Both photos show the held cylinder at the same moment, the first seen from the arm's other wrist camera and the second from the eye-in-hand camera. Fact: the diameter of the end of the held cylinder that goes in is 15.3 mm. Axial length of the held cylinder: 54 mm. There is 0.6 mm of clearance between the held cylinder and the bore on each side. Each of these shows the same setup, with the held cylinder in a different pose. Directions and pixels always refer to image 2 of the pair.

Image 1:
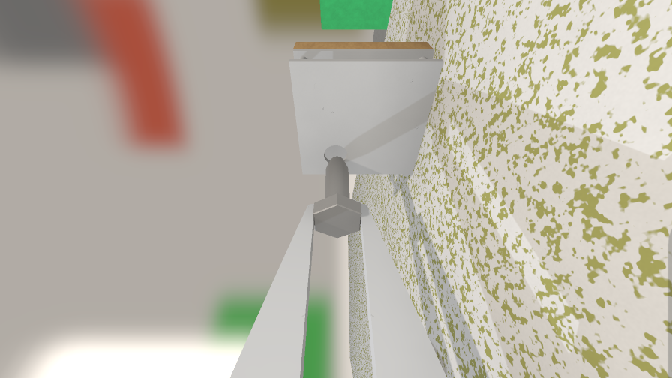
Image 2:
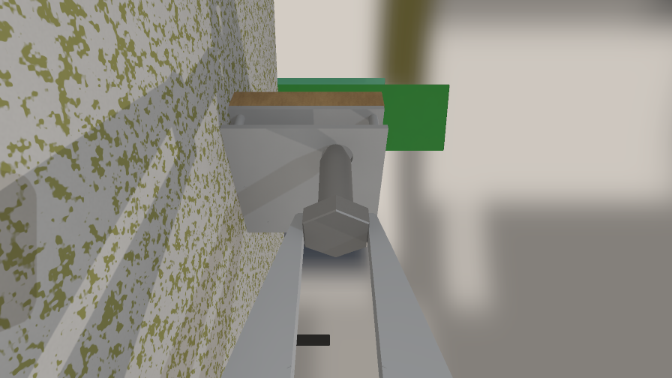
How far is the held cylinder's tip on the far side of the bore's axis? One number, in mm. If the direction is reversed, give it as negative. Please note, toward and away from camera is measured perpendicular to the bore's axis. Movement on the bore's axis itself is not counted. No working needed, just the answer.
-5
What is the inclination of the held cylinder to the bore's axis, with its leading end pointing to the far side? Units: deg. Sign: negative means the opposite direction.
0
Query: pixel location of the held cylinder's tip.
x=335, y=151

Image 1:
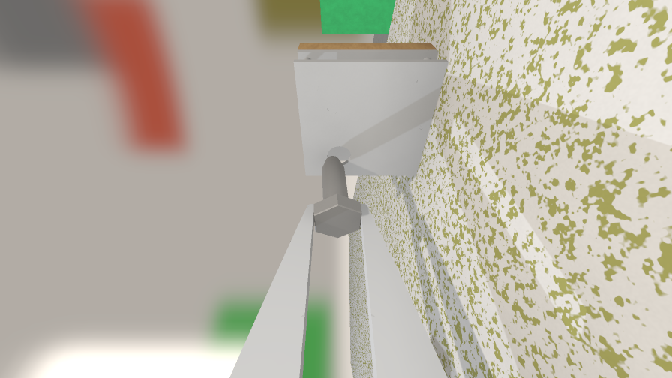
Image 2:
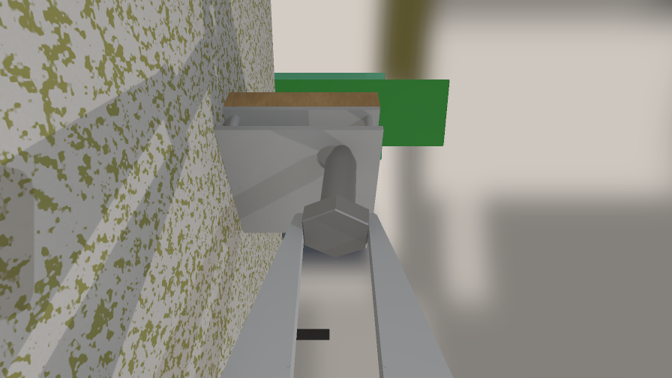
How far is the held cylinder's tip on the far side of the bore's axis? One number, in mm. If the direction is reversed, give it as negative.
-4
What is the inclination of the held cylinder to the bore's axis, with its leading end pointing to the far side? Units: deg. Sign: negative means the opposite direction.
2
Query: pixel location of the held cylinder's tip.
x=341, y=152

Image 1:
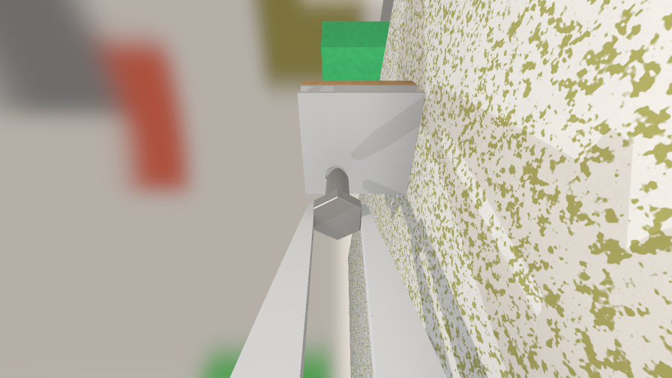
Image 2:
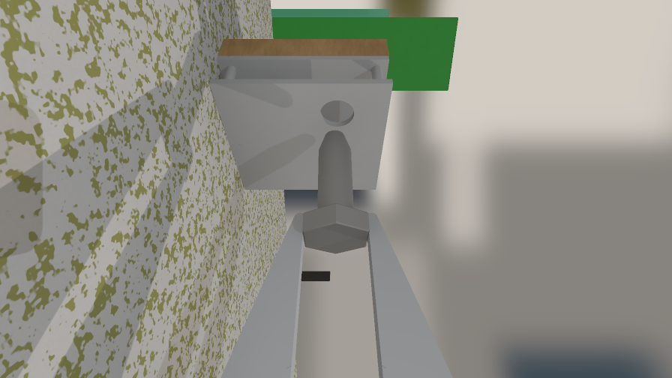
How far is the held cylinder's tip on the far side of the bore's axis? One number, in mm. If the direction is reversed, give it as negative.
7
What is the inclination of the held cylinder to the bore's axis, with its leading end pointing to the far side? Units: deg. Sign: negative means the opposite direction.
-4
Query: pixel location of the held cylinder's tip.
x=334, y=137

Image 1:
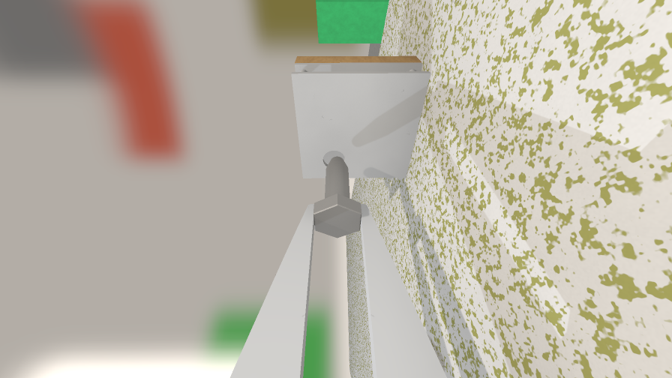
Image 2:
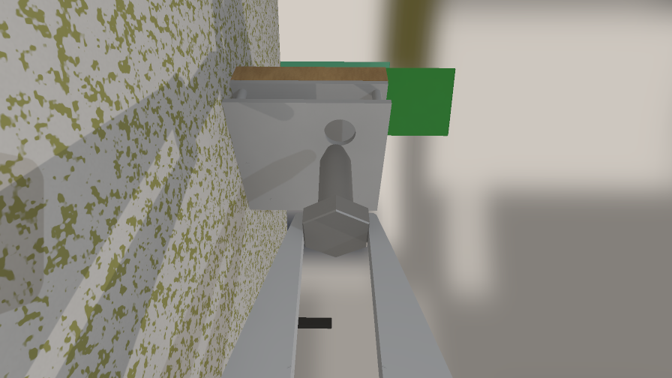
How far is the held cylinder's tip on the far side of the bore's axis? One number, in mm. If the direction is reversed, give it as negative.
5
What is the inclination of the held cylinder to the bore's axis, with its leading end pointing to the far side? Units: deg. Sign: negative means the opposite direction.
2
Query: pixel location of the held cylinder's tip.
x=335, y=151
